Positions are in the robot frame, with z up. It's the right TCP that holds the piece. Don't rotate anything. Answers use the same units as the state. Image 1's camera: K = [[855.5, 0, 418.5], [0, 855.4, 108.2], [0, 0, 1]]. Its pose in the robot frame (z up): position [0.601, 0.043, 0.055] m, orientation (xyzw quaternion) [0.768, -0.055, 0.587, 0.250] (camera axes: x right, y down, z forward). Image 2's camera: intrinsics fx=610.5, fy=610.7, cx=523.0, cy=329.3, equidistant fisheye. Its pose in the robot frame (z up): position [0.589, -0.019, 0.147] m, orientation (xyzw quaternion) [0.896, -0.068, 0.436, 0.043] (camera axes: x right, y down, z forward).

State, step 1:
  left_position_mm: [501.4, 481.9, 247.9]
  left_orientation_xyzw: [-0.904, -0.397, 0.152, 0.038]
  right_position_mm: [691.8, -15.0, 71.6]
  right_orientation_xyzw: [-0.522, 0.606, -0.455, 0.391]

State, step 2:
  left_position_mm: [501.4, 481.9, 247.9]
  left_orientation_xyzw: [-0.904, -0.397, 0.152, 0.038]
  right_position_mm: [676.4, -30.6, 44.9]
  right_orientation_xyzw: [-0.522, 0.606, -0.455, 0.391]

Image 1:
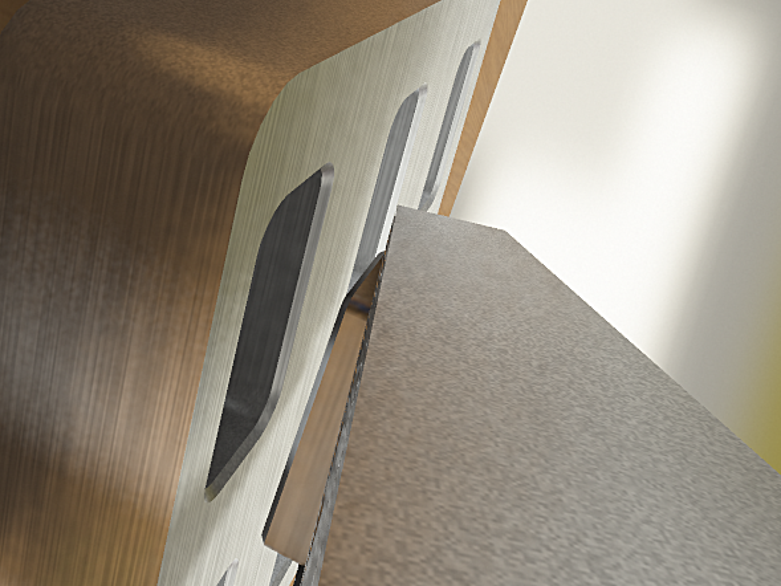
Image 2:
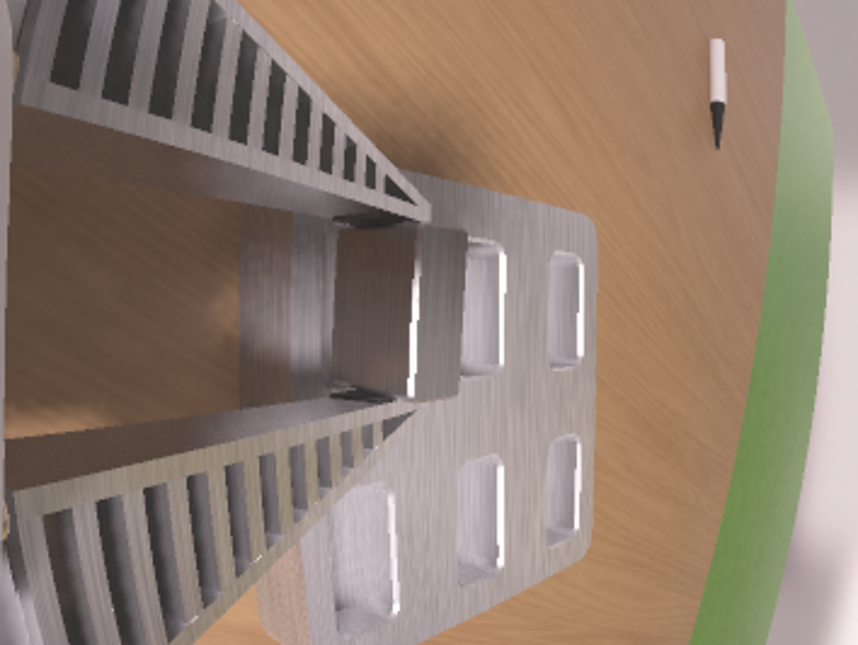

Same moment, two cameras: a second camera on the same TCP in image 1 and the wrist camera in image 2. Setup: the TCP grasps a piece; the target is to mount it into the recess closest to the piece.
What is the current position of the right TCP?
[676.4, -30.6, 44.9]
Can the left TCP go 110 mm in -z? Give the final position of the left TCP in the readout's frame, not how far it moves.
[501.4, 481.9, 137.9]
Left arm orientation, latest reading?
[-0.904, -0.397, 0.152, 0.038]
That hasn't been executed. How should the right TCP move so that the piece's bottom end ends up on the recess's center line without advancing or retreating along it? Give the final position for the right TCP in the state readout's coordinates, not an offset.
[683.6, -31.8, 44.9]
